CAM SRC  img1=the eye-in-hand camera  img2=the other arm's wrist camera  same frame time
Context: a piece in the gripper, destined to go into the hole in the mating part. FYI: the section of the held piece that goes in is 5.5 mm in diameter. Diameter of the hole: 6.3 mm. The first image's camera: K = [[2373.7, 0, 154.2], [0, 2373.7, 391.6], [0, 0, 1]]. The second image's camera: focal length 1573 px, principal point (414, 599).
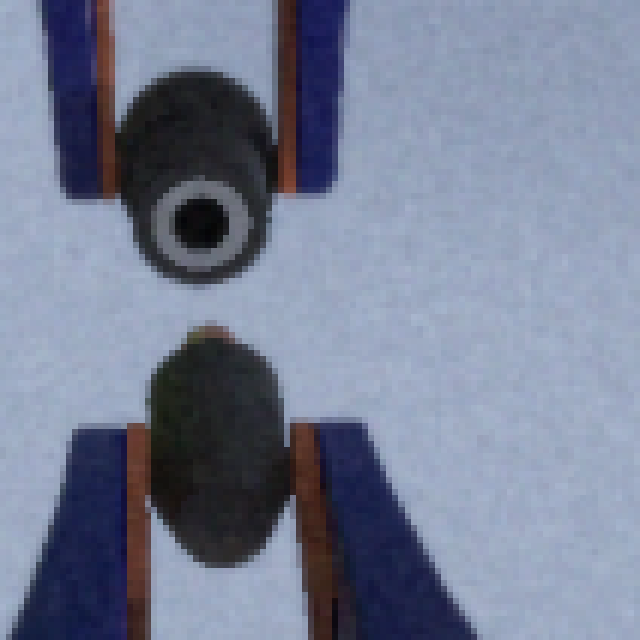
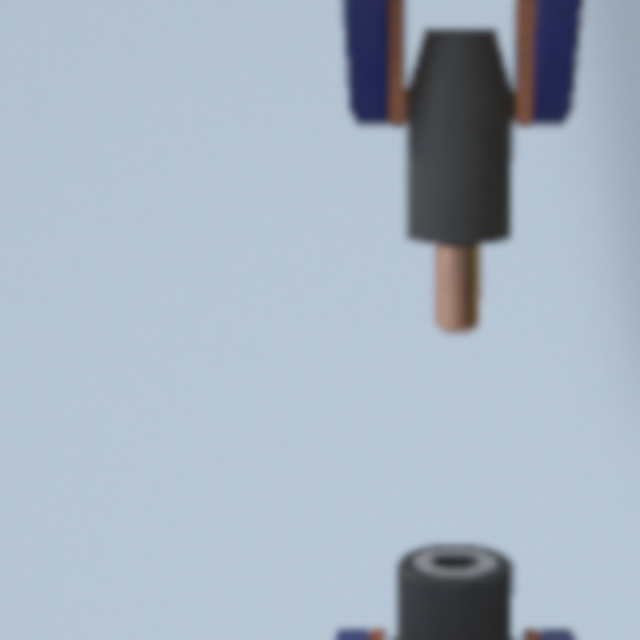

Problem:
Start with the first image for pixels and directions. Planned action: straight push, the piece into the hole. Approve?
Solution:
Yes. It's lined up and straight, so push it straight in.
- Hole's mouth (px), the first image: (201, 224)
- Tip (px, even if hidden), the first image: (210, 346)
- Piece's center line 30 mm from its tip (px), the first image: (221, 503)
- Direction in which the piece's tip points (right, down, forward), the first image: [-0.01, -0.46, 0.89]
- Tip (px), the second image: (457, 330)
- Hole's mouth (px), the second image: (455, 561)
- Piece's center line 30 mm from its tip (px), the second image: (460, 65)
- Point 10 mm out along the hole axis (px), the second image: (455, 486)
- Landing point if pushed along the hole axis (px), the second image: (455, 561)
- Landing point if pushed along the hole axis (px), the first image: (201, 224)
